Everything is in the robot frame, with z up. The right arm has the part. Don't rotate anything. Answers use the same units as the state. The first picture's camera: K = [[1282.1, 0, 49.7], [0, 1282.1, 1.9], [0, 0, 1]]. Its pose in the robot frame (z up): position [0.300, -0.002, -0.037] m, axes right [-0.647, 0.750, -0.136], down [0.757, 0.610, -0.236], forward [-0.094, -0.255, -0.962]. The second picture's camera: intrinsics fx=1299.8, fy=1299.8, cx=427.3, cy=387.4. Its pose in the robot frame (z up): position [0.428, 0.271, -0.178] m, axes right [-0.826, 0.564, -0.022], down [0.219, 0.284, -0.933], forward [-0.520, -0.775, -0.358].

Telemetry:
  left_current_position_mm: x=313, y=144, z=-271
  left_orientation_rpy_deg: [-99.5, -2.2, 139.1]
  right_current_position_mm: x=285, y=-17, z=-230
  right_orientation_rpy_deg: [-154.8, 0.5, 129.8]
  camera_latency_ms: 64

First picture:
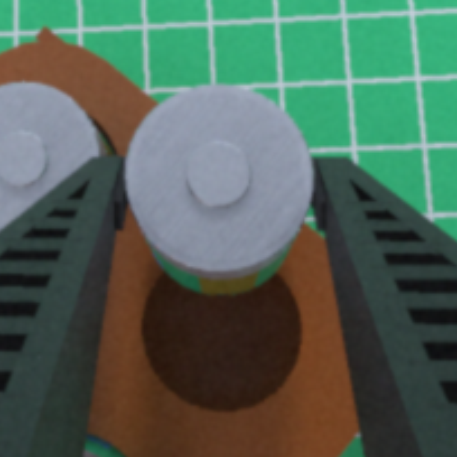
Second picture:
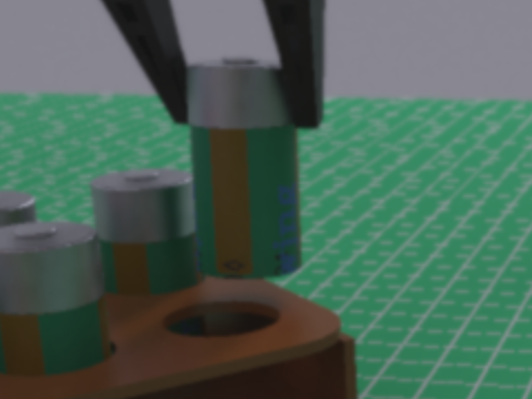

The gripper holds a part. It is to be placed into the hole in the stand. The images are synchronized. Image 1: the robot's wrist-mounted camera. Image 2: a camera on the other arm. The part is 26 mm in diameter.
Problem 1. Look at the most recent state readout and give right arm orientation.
[-154.8, 0.5, 129.8]
